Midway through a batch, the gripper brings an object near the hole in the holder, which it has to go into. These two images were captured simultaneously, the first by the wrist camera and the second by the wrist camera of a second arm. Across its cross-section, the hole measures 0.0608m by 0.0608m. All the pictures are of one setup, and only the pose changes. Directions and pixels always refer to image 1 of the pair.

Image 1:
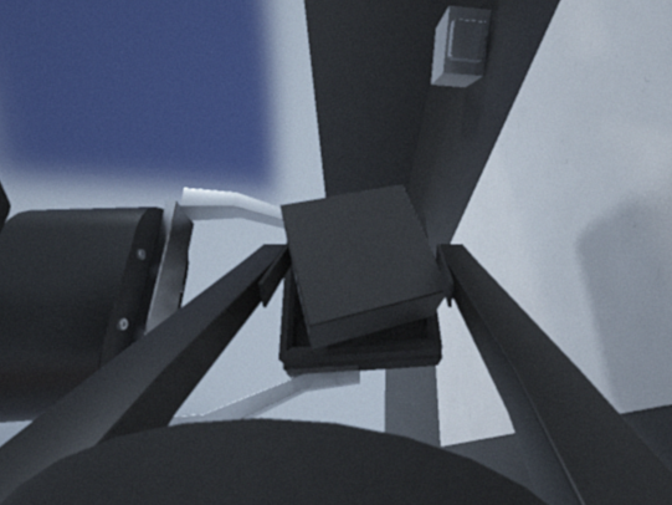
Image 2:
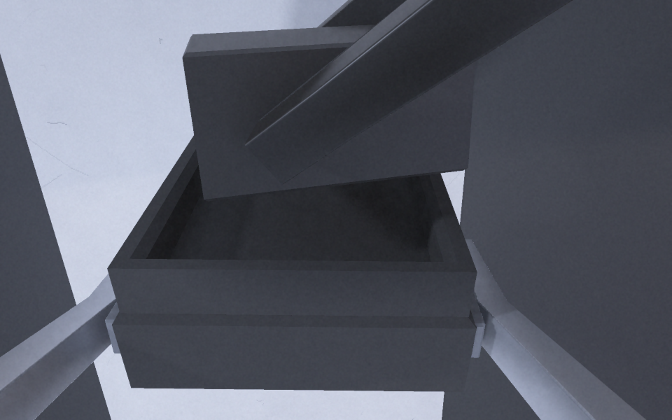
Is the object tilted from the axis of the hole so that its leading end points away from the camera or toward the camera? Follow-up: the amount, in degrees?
1.4° toward
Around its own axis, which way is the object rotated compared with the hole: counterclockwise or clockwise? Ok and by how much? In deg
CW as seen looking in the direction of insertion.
14.3° counterclockwise
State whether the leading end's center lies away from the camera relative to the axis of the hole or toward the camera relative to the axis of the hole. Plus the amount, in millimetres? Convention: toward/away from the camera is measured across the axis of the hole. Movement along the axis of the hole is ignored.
3.3 mm toward

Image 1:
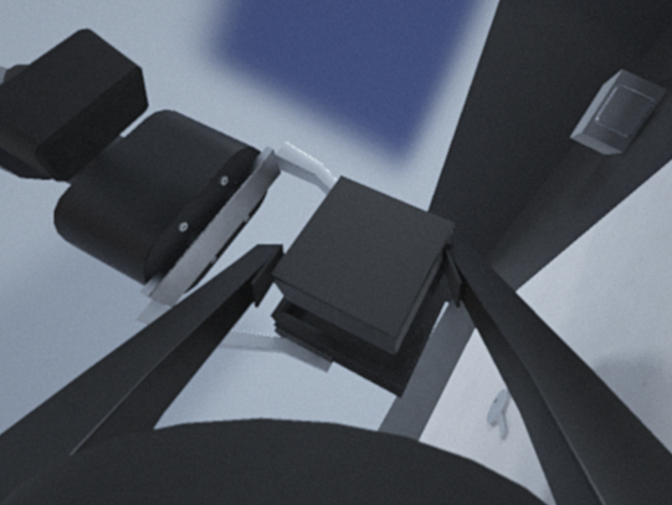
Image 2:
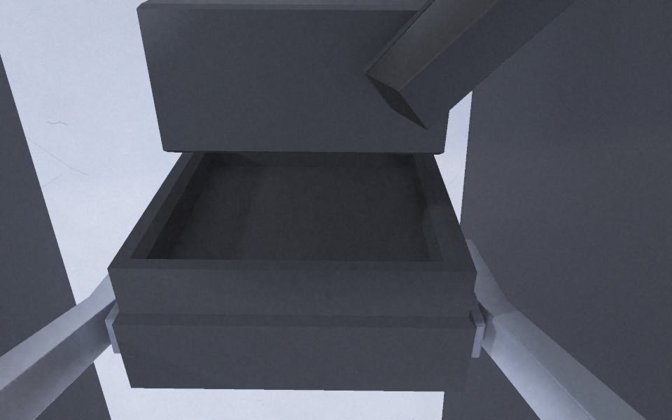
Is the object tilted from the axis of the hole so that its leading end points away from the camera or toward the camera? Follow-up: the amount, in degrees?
0.0°
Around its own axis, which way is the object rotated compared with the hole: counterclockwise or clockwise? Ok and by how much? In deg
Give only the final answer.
0.0°
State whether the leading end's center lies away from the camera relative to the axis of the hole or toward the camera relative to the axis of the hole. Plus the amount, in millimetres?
2.7 mm toward

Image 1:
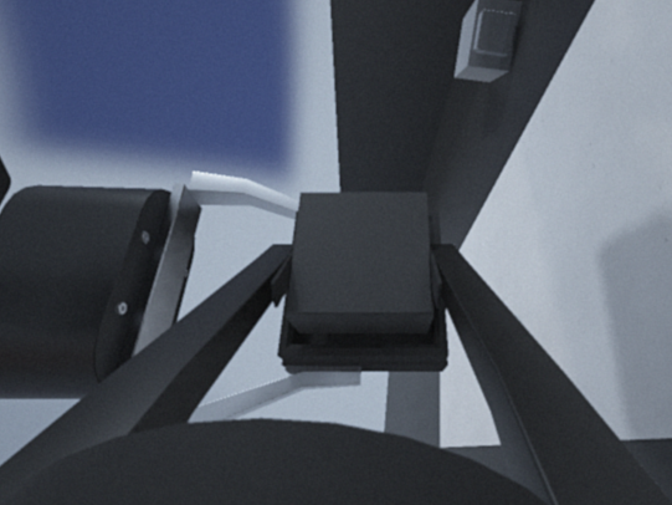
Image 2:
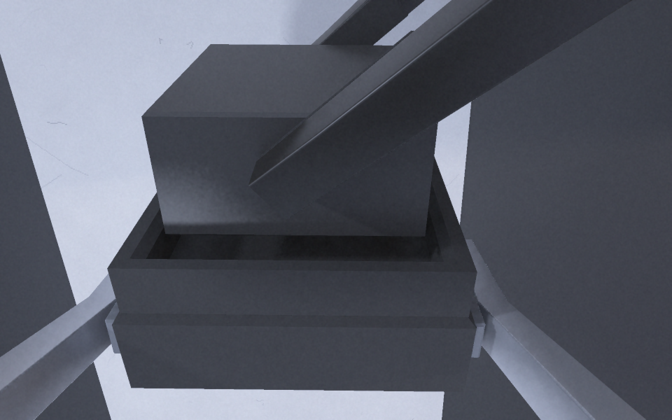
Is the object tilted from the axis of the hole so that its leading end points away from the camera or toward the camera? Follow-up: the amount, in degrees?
0.0°
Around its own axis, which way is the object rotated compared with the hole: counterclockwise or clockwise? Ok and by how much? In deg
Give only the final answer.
0.0°
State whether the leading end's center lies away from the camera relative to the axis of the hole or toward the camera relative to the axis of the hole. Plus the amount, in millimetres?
0.0 mm

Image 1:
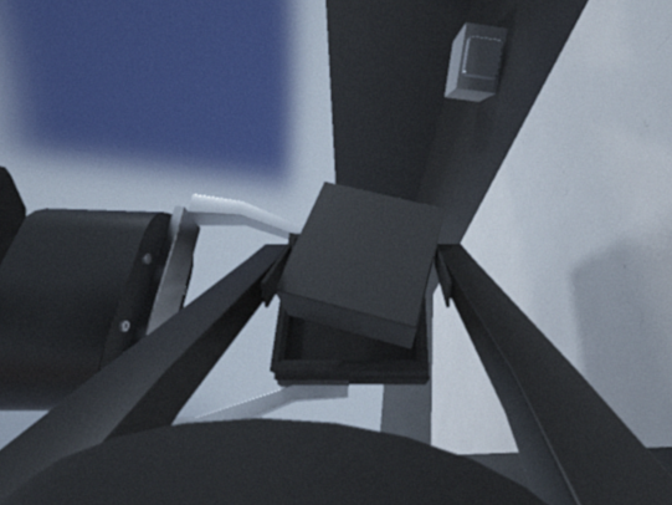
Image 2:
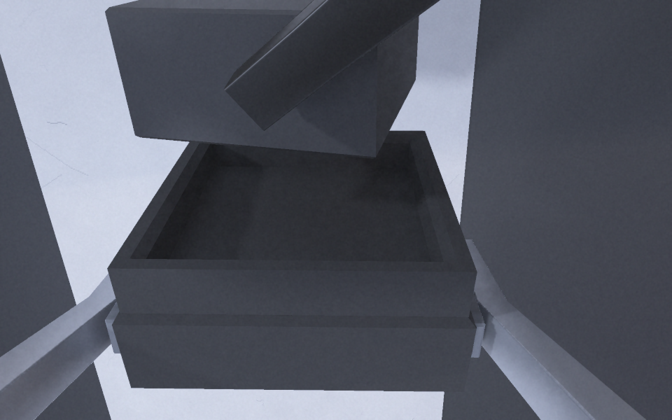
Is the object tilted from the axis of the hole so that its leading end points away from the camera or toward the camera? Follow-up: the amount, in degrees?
1.7° toward
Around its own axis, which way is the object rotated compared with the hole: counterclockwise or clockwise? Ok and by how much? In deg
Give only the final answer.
15.3° clockwise
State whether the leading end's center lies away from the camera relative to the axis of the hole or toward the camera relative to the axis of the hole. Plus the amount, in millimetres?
1.2 mm away
